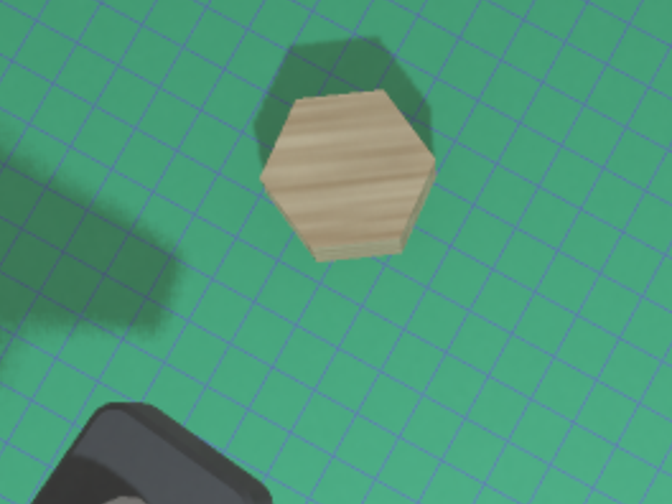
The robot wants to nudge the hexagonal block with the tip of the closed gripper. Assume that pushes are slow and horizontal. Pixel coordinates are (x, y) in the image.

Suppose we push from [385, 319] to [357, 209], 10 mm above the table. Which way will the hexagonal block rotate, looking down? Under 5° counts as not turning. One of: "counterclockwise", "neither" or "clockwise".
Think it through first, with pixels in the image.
In the image, it goes mostly up.
The center of mass is at [349, 177].
The push's line passes through the center of mass.
Pushing up, through the center of mass, slides it with almost no turn.
Answer: neither
